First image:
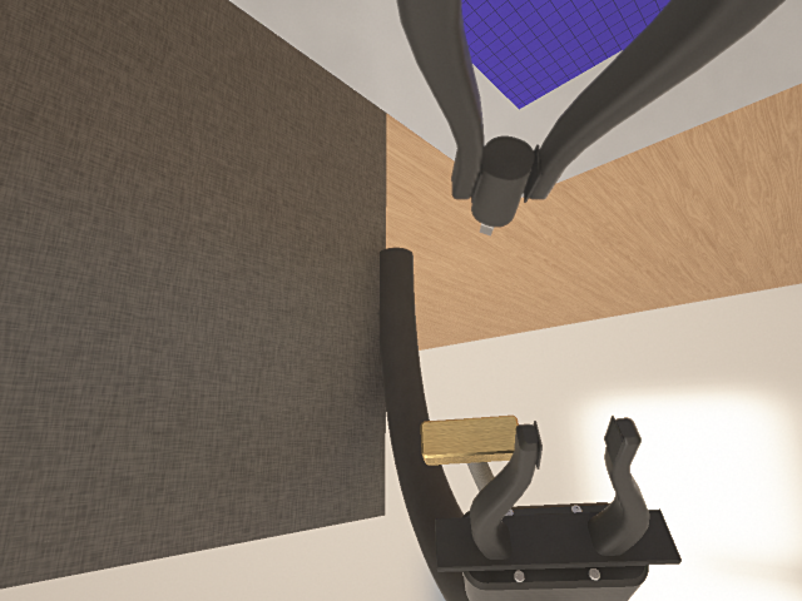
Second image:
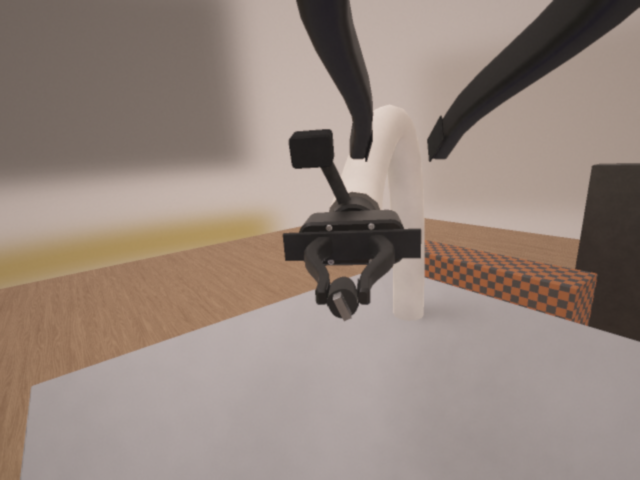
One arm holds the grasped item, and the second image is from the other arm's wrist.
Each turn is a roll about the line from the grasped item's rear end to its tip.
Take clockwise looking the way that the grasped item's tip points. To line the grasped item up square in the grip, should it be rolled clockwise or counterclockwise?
Counterclockwise
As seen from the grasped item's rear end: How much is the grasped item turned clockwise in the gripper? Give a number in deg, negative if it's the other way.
23
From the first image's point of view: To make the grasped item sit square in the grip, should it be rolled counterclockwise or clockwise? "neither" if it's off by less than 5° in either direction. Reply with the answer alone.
Counterclockwise
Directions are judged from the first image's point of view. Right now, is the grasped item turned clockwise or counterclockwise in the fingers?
Clockwise
